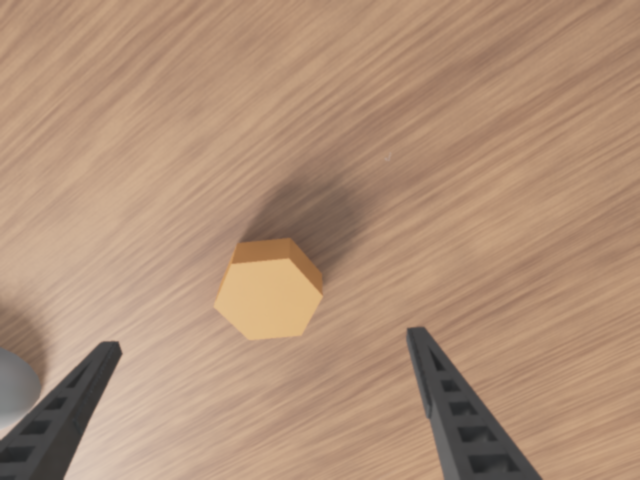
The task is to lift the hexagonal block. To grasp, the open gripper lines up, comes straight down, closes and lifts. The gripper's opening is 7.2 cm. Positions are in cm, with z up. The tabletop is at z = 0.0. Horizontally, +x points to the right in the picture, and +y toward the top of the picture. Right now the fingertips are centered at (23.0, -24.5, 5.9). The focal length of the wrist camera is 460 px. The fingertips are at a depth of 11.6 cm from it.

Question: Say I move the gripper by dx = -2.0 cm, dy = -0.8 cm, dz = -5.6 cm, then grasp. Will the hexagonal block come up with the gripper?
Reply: No

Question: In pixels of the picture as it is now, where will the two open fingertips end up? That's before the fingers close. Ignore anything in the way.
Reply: (127, 257) and (323, 248)

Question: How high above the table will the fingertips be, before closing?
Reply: 0.3 cm

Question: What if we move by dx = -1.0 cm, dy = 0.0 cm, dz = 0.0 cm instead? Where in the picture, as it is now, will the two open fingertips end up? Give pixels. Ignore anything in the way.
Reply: (81, 347) and (367, 334)

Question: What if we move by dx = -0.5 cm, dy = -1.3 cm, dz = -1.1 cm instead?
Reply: (126, 355) and (377, 343)

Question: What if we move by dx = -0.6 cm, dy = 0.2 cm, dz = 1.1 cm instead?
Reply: (74, 375) and (387, 361)

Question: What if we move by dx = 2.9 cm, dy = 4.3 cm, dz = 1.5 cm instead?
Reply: (202, 222) and (606, 202)

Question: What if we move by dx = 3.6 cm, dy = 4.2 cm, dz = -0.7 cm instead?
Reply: (257, 179) and (581, 164)
